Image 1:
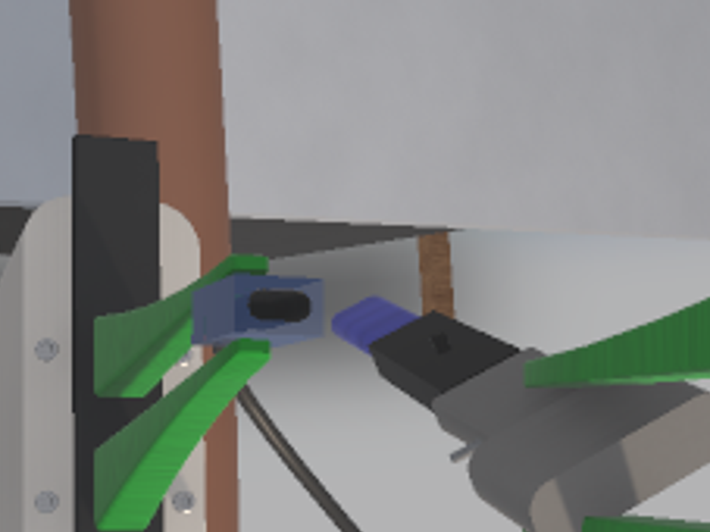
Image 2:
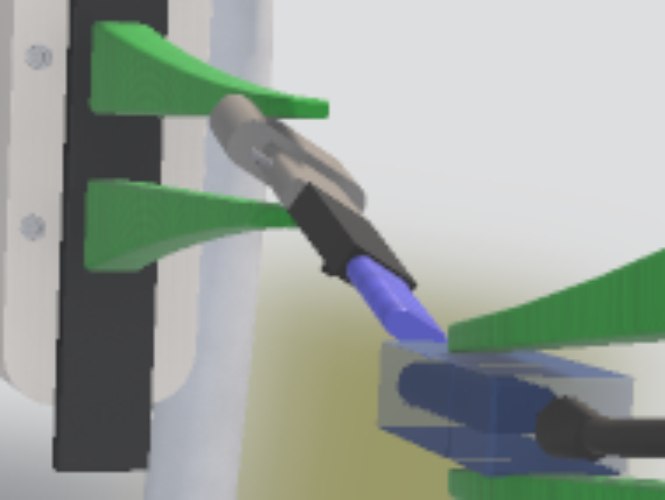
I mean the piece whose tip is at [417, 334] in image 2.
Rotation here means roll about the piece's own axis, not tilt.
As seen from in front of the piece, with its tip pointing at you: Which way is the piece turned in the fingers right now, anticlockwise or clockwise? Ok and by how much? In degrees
clockwise, 30°

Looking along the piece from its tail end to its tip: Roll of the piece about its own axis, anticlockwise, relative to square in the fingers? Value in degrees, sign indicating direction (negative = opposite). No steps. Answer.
30
